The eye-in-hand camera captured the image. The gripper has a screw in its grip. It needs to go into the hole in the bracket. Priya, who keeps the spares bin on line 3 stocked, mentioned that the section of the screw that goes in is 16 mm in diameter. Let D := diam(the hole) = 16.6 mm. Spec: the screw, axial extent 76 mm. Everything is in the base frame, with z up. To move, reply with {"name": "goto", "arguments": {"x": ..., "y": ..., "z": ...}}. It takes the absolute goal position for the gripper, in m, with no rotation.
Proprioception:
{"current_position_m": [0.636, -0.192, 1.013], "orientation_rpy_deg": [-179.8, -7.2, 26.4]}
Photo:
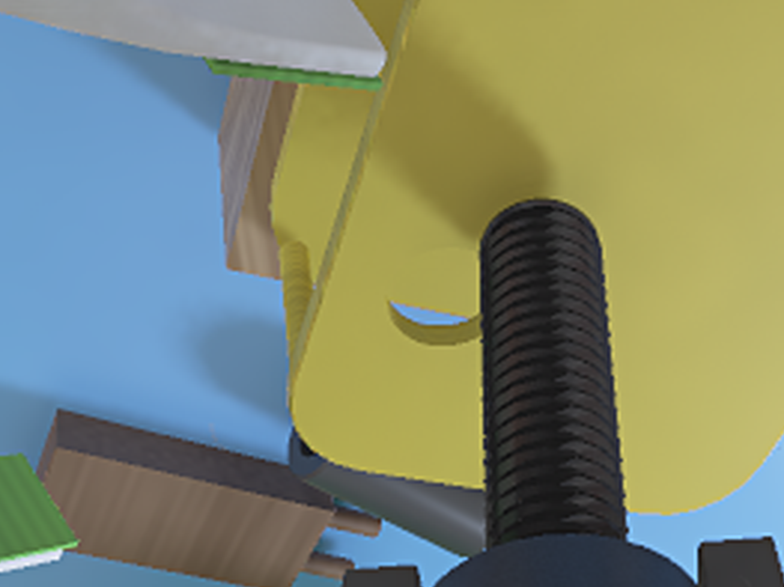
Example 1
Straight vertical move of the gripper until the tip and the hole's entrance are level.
{"name": "goto", "arguments": {"x": 0.636, "y": -0.192, "z": 1.009}}
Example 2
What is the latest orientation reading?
[-179.8, -7.2, 26.4]
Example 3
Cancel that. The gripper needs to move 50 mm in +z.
{"name": "goto", "arguments": {"x": 0.636, "y": -0.192, "z": 1.063}}
